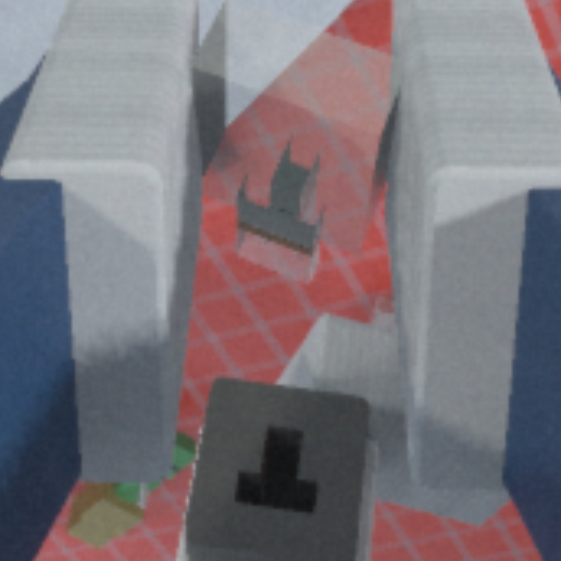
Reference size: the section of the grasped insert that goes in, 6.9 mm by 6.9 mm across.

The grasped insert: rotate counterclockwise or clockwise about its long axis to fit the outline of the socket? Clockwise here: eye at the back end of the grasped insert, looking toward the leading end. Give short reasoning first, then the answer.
Across its leading end, its midline runs from (251, 224) to (322, 252)
Matched to the socket, that would run from (249, 232) to (324, 244)
So it's rolled about 14° clockwise
Final answer: counterclockwise
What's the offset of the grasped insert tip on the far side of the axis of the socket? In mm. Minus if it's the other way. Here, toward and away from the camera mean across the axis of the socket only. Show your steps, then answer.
Leading end at (286, 238), socket at (279, 467)
Gap along the axis ≈ 25.4 mm
Pushed straight in, it lands at (286, 367)
Its miss has a component of 99.3 px farther from the camera
Scale that way ≈ 9.69 px/mm
Offset = 99.3 / 9.69 = 10.2 mm
Final answer: 10.2
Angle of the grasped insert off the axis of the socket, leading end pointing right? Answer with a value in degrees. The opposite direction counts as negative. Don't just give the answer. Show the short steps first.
Leading end at (286, 238)
20 mm back along its center line: (295, 129)
If it were straight, that would be at (287, 104)
The difference has a component of 7.8 px right
At about 12.58 px/mm, that's 7.8 / 12.58 = 0.6 mm
Its back end leans asin(0.6 / 20) = 2° that way, so its leading end points left
Final answer: -2
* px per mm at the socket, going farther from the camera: 10.3
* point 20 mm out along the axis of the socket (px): (279, 374)
